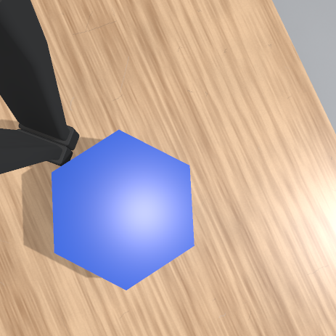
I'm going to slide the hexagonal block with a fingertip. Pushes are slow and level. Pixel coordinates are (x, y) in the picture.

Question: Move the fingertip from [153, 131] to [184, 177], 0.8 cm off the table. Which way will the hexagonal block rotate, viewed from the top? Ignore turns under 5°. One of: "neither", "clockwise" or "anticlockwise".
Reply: clockwise
